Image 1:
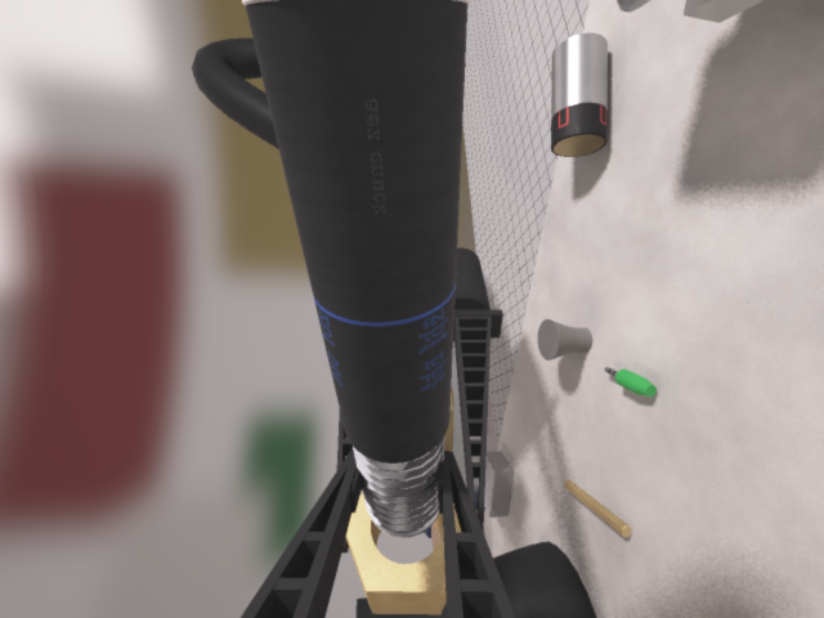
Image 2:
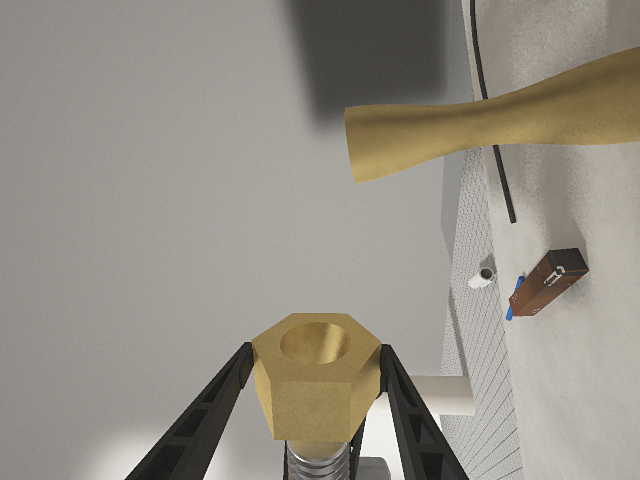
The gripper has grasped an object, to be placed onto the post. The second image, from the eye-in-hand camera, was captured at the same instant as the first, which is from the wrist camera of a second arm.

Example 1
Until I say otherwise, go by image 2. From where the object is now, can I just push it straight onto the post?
Yes. It's lined up and straight, so guide it straight on.
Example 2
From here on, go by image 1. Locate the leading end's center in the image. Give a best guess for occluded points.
[407, 522]
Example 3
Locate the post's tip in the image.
[404, 497]
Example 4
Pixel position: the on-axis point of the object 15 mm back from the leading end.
[408, 541]
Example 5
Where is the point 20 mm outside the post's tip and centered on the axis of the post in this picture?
[407, 526]
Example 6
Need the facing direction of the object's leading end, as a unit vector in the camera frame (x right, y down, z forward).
[-0.01, -0.81, -0.59]
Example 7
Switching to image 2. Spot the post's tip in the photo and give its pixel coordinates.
[317, 430]
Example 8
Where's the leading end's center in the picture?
[317, 391]
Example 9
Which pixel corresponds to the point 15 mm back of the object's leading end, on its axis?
[316, 354]
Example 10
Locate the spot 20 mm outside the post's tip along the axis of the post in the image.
[316, 383]
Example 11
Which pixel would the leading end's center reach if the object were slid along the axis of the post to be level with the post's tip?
[317, 430]
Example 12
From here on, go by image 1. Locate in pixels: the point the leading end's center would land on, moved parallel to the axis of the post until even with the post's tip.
[404, 497]
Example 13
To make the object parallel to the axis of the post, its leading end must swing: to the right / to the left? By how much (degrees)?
0°
